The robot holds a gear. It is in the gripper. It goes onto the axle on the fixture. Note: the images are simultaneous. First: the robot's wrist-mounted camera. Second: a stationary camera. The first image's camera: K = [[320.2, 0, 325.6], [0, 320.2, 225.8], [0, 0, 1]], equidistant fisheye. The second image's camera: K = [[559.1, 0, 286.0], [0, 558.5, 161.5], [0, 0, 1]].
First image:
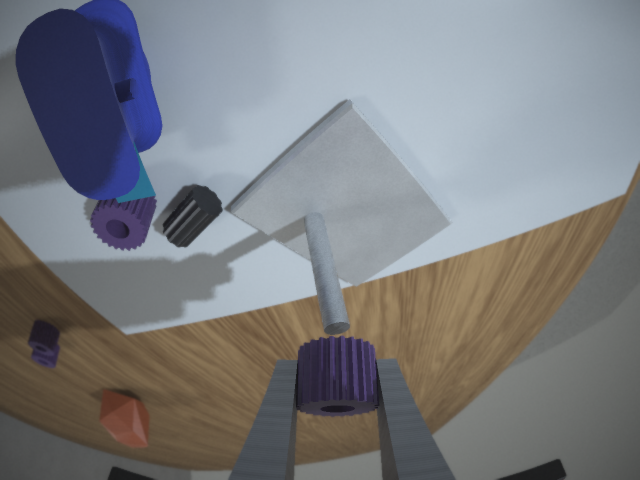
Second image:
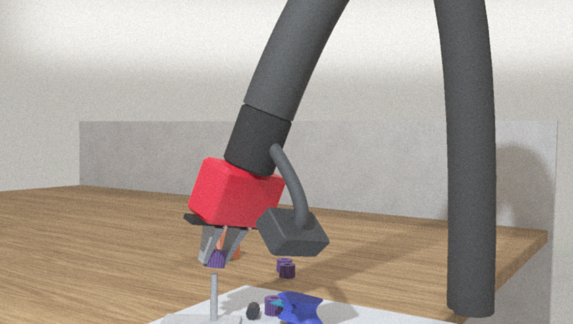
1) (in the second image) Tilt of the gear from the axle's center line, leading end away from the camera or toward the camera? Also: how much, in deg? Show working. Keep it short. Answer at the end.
If it were straight, the gear would be seen about 77° from end-on
It's seen about 83° from end-on
Its rear end leans 83 - 77 = 6° away from the camera, so its leading end points toward the camera
Final answer: Toward, 6°
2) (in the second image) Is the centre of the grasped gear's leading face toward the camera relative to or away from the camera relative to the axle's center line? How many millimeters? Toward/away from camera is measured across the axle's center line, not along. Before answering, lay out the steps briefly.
The second image: leading end at (213, 266), axle at (214, 273)
The first image: leading end at (336, 351), axle at (337, 328)
Let g be the gap along the axis, d the offset away from the second image's camera, and s the offset to the right in the second image
s ≈ -0.4 mm
In the second image it looks 7.2 mm out along the axis: 0.97 g + 0.24 d = 7.2
In the first image it looks -1.6 mm across the axis (right is positive): -0.74 d - 0.67 s = -1.6
Solving: g = 6.8 mm, d = 2.5 mm
Final answer: Away, 2.5 mm
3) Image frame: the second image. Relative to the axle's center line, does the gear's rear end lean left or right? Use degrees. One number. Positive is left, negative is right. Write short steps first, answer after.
Leading end at (213, 266)
10 mm back along its center line: (215, 257)
If it were straight, that would be at (213, 257)
The difference has a component of 1.2 px right
At about 0.95 px/mm, that's 1.2 / 0.95 = 1.3 mm
Its rear end leans asin(1.3 / 10) = 7° that way, so its leading end points left
Final answer: -7
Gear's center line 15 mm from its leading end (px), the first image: (337, 398)
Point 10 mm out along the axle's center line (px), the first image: (343, 357)
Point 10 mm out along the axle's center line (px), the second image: (214, 264)
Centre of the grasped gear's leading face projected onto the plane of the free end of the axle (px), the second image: (213, 273)
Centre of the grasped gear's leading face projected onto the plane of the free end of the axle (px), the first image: (332, 332)
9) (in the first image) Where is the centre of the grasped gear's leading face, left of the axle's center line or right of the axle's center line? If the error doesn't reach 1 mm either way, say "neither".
Left
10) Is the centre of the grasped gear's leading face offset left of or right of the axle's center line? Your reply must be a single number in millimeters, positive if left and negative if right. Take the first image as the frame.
1.6
